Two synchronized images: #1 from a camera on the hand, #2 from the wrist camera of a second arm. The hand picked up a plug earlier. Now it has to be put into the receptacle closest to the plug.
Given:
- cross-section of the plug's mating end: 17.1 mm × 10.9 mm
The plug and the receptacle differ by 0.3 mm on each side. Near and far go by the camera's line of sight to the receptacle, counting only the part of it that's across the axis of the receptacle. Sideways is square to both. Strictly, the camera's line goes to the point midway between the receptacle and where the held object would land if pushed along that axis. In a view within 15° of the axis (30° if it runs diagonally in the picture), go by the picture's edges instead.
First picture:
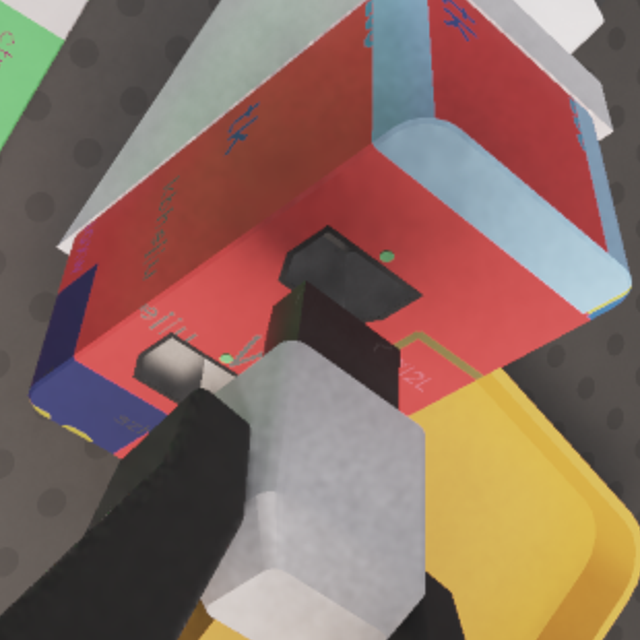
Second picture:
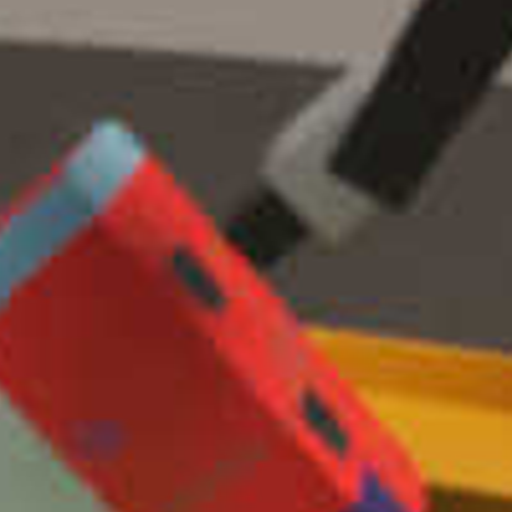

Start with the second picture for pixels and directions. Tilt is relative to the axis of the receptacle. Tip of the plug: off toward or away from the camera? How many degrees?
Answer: Away, 6°
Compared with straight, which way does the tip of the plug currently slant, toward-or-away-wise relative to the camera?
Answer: Away from the camera
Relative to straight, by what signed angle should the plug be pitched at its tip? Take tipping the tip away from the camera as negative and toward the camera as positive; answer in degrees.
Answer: +6°
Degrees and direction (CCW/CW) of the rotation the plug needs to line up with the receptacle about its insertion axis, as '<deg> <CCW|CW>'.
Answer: 3 CW
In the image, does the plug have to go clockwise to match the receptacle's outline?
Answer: Yes.
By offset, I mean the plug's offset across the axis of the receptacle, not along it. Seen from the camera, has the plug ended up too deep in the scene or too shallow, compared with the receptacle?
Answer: Too shallow
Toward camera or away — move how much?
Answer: 3.5 mm away from the camera.
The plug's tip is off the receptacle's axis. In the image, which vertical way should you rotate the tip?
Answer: Up
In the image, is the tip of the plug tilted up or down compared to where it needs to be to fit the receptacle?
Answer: down
